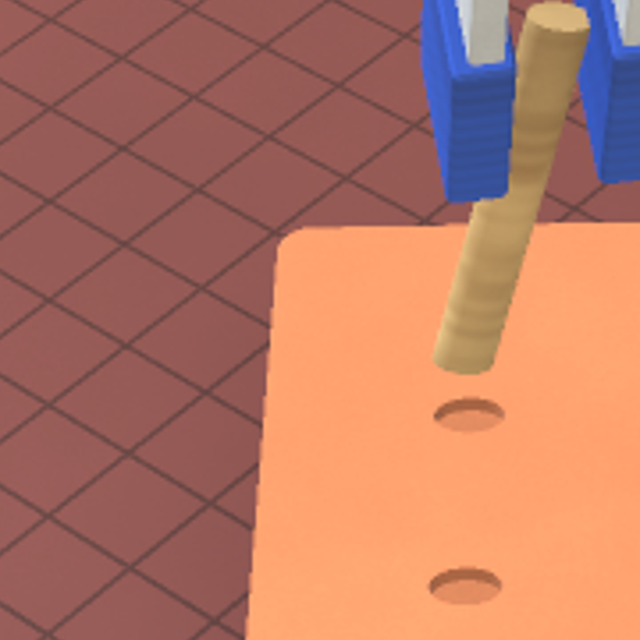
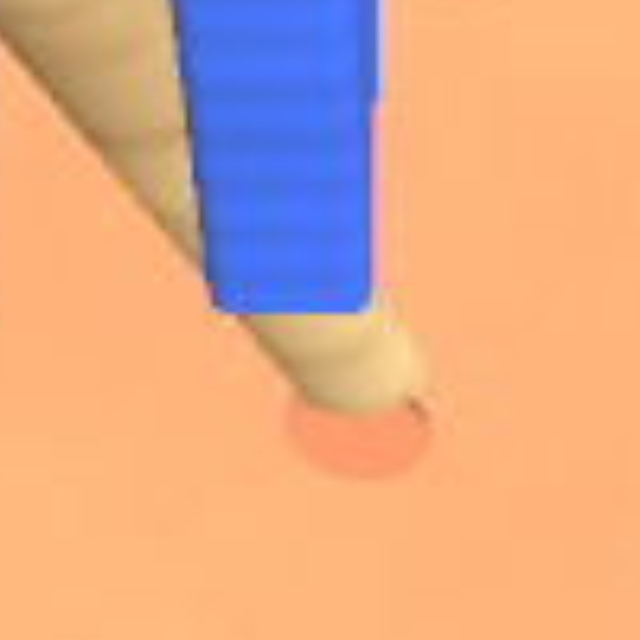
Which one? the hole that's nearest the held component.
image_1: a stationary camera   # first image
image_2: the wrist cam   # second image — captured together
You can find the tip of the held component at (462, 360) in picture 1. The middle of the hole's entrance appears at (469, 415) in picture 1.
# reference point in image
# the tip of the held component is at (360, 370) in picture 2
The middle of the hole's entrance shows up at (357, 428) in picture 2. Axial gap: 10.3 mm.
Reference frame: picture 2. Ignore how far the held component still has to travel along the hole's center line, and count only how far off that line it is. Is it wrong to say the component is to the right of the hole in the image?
No
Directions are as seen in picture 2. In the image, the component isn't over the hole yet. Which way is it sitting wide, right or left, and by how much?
Right, 0.6 mm
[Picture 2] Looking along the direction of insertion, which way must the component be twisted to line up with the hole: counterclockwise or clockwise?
clockwise
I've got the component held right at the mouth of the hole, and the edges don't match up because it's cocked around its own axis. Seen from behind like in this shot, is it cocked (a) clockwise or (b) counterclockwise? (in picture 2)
b
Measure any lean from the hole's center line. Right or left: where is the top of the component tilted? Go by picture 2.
left
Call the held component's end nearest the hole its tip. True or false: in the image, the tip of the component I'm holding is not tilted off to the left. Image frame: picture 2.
True
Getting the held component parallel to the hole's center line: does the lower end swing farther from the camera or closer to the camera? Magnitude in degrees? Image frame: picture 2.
4° farther
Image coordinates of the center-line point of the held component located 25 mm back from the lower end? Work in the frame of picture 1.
(503, 217)
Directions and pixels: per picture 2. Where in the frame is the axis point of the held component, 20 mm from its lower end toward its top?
(258, 239)
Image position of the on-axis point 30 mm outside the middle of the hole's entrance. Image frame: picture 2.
(335, 262)
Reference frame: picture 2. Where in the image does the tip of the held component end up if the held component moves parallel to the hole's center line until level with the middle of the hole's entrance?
(366, 422)
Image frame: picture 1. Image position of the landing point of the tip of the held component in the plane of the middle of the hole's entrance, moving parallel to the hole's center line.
(465, 417)
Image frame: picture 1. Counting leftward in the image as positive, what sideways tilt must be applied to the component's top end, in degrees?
14°
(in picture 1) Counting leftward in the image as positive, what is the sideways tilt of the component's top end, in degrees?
-14°
